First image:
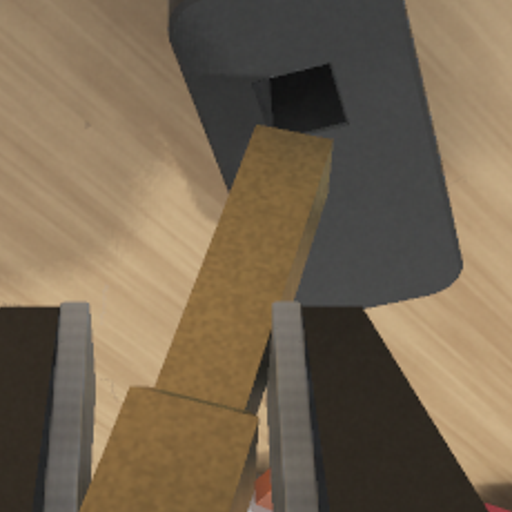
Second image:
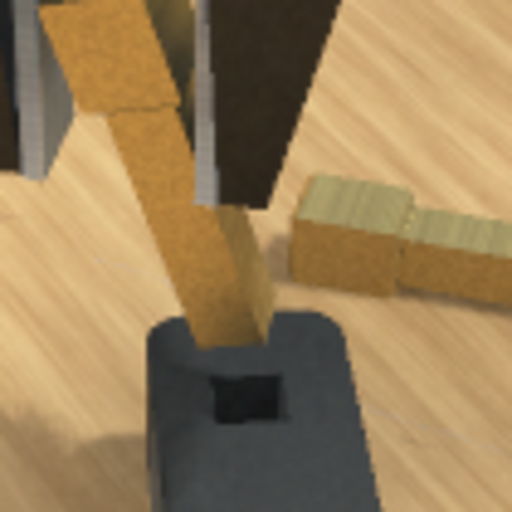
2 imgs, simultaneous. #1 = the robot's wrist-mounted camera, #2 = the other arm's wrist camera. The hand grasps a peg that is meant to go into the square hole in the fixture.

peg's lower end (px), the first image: (292, 160)
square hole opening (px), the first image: (301, 104)
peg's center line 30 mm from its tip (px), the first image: (204, 408)
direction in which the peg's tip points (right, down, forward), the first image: [0.29, -0.74, 0.61]
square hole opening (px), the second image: (248, 397)
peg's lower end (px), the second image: (238, 322)
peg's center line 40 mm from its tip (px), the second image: (120, 17)
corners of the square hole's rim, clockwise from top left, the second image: (209, 376), (279, 372), (287, 419), (216, 423)
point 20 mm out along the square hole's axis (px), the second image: (252, 252)
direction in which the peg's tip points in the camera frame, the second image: [0.29, 0.69, 0.66]
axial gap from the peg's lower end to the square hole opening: 10 mm
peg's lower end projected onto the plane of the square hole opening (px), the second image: (236, 391)
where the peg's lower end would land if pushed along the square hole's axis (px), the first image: (287, 98)
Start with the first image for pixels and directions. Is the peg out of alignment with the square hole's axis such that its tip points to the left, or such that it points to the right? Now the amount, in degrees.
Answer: right, 17°
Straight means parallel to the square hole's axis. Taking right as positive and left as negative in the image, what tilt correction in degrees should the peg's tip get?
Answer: -17°
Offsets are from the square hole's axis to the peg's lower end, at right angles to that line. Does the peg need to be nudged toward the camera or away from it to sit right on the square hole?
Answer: Away from it
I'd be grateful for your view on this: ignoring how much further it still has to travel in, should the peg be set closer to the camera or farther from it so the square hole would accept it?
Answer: farther
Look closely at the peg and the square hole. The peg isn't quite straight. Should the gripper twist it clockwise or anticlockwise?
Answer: anticlockwise
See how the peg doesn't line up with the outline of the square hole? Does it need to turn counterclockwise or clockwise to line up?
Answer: counterclockwise
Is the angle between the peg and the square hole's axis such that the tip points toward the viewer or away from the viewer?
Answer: toward
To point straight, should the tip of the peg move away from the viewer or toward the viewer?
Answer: away
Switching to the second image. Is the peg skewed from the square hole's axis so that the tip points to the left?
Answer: no
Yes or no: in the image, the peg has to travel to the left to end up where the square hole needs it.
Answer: No
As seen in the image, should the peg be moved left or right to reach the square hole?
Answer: Right
